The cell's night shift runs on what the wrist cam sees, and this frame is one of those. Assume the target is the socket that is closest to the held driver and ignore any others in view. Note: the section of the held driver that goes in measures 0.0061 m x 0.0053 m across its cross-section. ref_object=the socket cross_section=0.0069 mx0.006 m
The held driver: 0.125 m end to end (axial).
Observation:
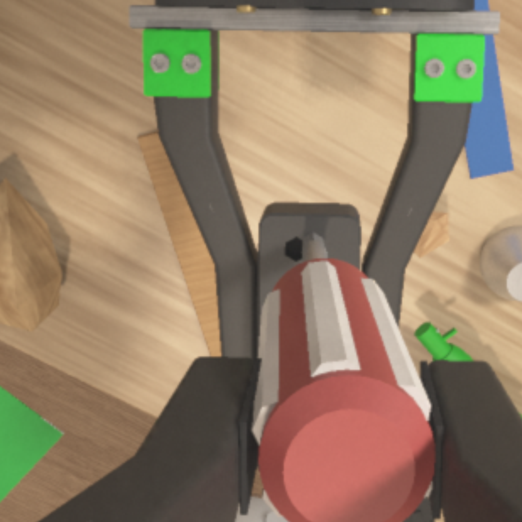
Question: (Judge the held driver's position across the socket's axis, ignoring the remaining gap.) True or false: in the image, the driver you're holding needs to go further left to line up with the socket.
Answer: True
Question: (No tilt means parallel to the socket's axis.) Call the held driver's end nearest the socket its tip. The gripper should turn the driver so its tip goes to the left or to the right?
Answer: So the tip goes to the right.
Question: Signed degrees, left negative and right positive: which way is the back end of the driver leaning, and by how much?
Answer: +3°
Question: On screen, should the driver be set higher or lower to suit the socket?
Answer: lower
